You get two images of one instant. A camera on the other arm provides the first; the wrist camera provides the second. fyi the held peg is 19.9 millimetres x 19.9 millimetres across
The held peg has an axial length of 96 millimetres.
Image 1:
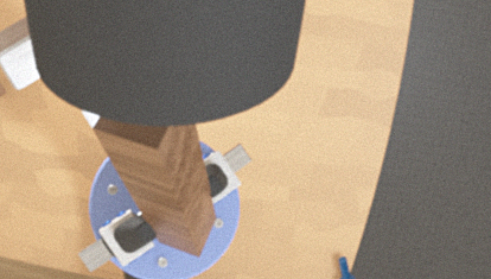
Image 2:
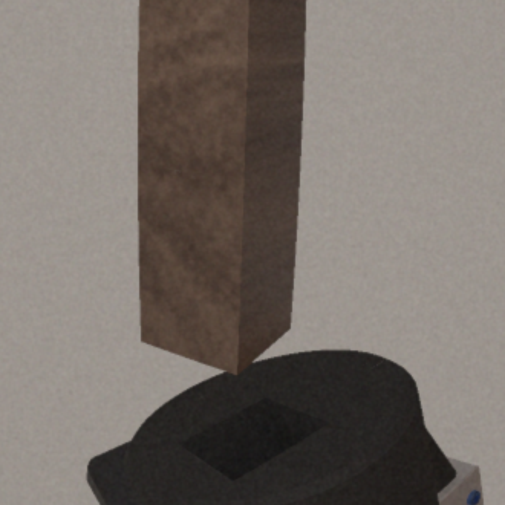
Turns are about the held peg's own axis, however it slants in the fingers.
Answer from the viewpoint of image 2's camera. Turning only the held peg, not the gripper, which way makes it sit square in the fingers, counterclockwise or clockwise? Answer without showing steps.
Counterclockwise

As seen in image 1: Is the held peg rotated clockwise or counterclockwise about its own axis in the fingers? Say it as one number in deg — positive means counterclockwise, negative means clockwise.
32

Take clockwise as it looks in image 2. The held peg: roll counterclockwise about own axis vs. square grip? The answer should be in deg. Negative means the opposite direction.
-32

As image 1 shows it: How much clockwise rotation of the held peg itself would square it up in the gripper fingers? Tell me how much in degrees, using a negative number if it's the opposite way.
32
